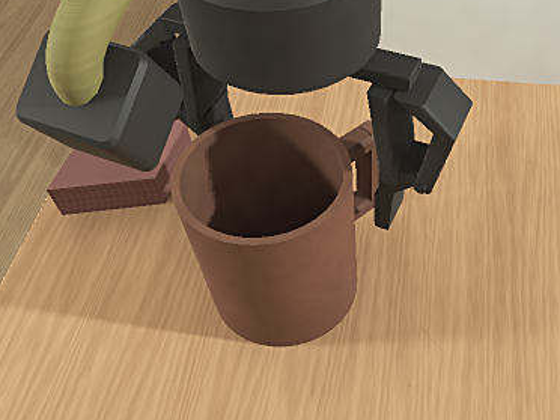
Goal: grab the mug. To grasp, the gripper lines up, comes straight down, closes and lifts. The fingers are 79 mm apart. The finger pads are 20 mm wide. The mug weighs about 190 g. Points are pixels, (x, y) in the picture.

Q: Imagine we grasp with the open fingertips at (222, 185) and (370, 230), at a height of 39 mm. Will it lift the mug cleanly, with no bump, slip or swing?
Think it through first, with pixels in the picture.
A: Way in: clear.
The fingers overlap it by 41 mm from their tips.
Width at the pads: 70 mm
Once gripped, the pads press on it about 5° from head-on.
Weight: about 190 g
Center of mass: (287, 236), 15 mm horizontally from the middle of where it's gripped
The pads can hold that.
Answer: Yes
